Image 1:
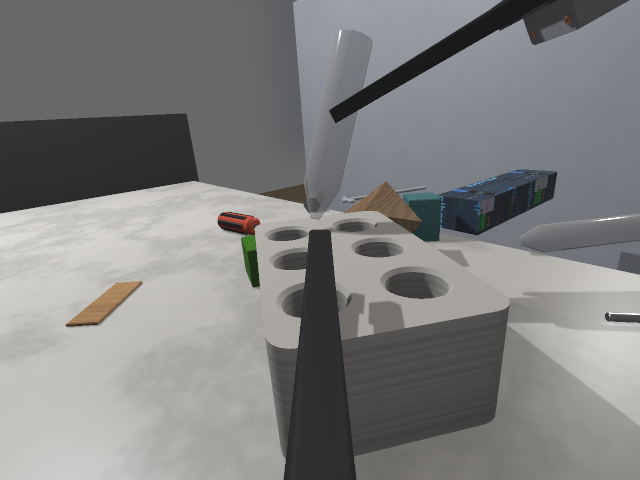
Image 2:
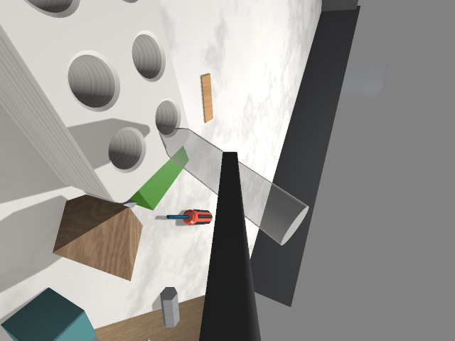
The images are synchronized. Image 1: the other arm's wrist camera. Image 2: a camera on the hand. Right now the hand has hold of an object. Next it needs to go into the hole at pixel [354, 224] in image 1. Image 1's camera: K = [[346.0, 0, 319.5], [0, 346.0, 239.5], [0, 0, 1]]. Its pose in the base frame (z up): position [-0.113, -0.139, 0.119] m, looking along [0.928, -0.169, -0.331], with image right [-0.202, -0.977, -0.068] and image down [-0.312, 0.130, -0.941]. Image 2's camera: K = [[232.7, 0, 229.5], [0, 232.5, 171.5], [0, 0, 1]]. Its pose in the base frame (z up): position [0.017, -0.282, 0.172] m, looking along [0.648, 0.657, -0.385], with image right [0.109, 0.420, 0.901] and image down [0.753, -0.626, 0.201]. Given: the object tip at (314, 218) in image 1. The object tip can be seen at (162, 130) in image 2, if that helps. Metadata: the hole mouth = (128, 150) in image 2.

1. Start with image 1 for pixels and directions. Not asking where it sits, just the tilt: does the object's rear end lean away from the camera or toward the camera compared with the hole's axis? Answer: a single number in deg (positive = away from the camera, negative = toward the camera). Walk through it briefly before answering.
If it were straight, the object would be seen about 74° from end-on
It's seen about 87° from end-on
Its rear end leans 87 - 74 = 13° away from the camera, so its tip points toward the camera
=> 13
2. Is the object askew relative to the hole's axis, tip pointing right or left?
left
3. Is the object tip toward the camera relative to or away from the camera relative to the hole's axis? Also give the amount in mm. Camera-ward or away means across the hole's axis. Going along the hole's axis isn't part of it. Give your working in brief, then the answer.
Image 1: tip at (314, 218), hole at (354, 224)
Image 2: tip at (162, 130), hole at (128, 150)
Let g be the gap along the axis, d the offset away from image 1's camera, and s the offset to the right in image 1
s ≈ -25.5 mm
In image 1 it looks 4.7 mm out along the axis: 0.96 g + 0.29 d + 0.02 s = 4.7
In image 2 it looks -18.8 mm across the axis (down is positive): 0.85 d + 0.53 s = -18.8
Solving: g = 7.3 mm, d = -6.2 mm
=> toward, 6.2 mm
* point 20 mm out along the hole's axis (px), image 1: (353, 194)
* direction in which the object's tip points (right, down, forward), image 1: [-0.21, 0.97, 0.11]
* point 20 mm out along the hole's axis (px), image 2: (152, 155)
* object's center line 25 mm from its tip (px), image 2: (184, 146)
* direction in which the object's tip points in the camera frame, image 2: [-0.73, -0.50, 0.47]
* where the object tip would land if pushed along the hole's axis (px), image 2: (154, 129)
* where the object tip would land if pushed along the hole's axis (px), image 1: (315, 229)
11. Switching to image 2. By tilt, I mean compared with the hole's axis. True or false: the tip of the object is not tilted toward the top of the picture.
False
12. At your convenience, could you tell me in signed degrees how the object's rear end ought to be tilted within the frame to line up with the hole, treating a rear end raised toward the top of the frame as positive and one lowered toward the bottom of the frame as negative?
+19°
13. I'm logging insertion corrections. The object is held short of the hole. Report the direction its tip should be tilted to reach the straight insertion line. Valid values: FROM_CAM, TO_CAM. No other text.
TO_CAM
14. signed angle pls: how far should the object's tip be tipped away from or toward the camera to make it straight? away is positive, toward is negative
-8°
